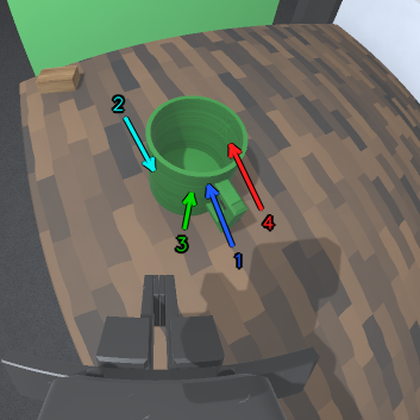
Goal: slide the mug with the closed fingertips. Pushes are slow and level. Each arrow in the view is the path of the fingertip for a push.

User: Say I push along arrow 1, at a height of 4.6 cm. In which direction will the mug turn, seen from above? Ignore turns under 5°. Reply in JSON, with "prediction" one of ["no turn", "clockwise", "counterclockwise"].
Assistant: {"prediction": "no turn"}
